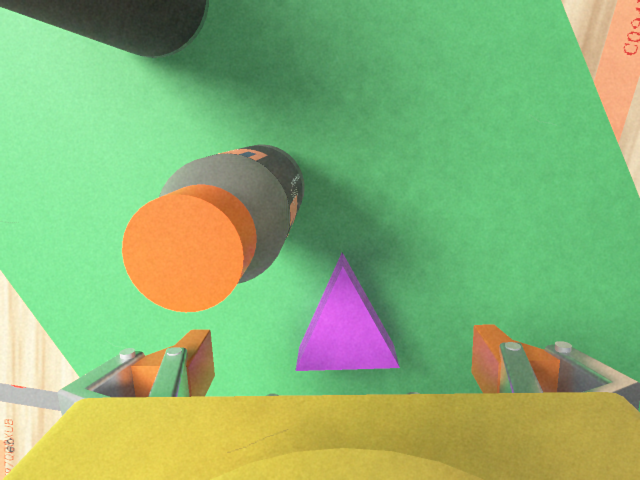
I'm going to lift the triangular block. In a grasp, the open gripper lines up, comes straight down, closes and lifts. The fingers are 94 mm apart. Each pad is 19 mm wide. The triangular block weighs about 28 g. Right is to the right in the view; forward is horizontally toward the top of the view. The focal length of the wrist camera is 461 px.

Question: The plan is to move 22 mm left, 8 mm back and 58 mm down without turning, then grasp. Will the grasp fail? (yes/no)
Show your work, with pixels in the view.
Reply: Open fingertips: (201, 311) and (392, 308)
Their height above the table: 10 mm
Way in: clear.
The fingers overlap it by 14 mm from their tips.
Width at the pads: 31 mm
Once gripped, the pads press on it about 25° from head-on.
Weight: about 28 g
Center of mass: (345, 325), 7 mm horizontally from the middle of where it's gripped
The pads can hold that.
Answer: no
